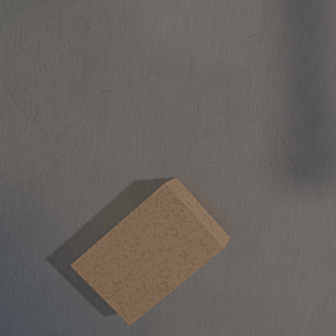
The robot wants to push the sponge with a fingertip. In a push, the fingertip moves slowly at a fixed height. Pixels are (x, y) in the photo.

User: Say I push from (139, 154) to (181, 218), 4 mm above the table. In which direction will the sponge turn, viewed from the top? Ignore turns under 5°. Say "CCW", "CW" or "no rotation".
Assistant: CW
